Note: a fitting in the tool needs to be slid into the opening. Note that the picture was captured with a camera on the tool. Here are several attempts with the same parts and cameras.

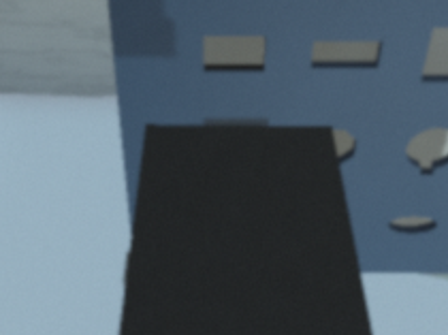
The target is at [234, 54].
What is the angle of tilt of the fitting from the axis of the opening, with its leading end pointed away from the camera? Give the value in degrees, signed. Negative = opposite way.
0

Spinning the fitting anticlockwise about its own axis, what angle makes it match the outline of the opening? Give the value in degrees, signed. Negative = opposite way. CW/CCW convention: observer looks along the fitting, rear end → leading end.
0

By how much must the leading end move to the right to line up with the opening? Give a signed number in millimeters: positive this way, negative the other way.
+0.2

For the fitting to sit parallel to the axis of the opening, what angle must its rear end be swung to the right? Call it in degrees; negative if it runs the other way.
0

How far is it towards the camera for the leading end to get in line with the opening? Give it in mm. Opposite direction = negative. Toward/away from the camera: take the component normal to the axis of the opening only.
+7.9

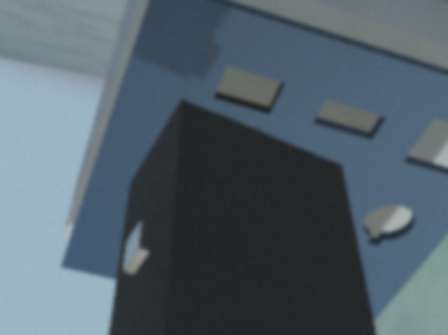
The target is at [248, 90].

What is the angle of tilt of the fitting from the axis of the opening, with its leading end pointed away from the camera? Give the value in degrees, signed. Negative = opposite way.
0

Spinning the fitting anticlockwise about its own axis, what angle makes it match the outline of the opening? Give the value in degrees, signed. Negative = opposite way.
+8

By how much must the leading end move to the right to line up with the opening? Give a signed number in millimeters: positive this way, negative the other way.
+3.4

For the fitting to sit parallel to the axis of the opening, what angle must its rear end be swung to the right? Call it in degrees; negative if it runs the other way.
0

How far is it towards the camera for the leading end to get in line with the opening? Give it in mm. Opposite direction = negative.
+2.6

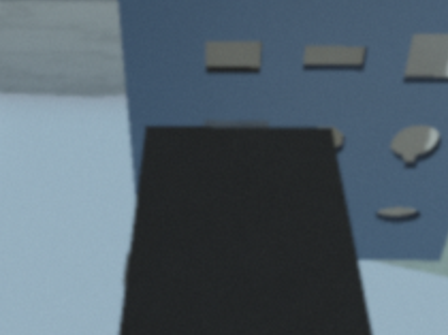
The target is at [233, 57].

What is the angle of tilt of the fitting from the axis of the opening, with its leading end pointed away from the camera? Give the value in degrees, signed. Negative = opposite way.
0

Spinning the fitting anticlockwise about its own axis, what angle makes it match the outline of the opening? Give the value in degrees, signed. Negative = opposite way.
0

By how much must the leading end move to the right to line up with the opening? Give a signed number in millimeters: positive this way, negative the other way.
0.0

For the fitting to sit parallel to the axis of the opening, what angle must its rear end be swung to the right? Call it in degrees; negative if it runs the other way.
0

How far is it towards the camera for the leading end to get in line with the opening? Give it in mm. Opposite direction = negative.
0.0

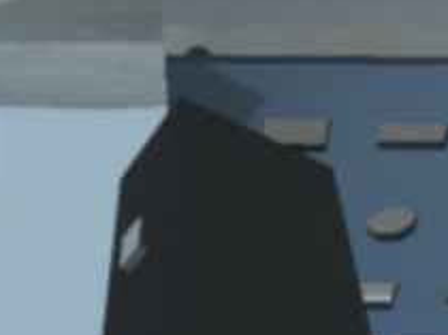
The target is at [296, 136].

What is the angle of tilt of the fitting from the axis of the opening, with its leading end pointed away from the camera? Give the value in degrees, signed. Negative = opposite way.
0

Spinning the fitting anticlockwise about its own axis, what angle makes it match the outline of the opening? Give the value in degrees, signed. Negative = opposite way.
+31

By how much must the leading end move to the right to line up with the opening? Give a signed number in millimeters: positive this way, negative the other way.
+13.6

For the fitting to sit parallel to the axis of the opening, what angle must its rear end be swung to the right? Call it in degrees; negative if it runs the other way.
-2

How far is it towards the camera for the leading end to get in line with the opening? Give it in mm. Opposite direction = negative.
-1.8

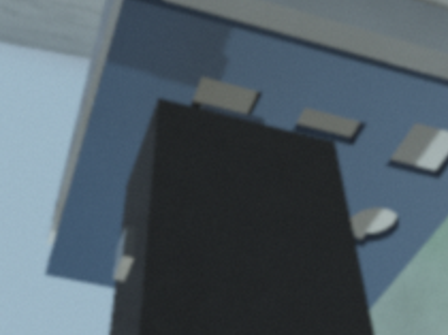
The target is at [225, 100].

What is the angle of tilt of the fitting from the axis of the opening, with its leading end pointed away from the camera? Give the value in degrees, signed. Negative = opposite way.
0

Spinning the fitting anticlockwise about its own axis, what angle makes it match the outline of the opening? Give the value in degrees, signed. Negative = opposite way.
0

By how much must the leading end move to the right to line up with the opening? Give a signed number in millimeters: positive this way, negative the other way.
0.0

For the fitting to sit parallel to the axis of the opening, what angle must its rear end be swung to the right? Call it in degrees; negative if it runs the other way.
0

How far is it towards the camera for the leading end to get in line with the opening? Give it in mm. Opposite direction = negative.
0.0

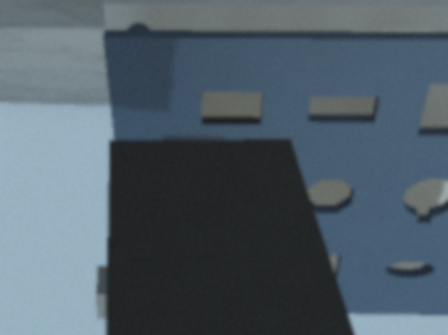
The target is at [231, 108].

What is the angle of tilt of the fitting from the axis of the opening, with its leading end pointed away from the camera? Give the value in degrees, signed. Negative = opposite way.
+3

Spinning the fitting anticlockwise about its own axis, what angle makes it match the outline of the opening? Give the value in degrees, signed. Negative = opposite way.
+4

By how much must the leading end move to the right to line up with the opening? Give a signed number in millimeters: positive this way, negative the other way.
+7.6

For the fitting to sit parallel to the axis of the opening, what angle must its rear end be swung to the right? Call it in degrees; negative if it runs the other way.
-7

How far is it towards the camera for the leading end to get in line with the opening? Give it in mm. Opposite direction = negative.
+3.1

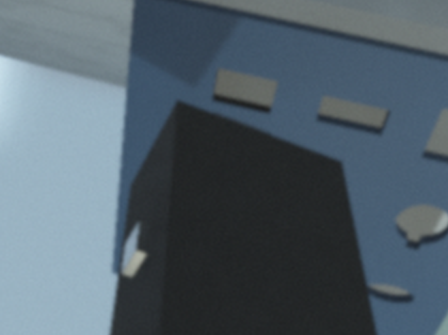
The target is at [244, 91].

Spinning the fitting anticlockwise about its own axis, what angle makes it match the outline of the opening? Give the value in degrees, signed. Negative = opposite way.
+17

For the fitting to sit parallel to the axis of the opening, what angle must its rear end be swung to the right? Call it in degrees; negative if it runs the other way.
-10

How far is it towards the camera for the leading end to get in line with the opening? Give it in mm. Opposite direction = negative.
+1.7

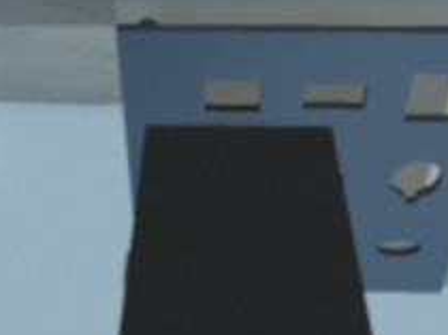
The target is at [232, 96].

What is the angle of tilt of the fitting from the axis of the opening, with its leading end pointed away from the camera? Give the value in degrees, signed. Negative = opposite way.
0

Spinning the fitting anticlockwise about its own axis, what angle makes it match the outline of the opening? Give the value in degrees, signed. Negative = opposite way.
0

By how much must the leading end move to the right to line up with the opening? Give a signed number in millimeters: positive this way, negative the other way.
-0.3

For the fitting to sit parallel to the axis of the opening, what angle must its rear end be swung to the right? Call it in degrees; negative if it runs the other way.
0

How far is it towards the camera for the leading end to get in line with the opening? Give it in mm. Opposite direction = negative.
-6.2
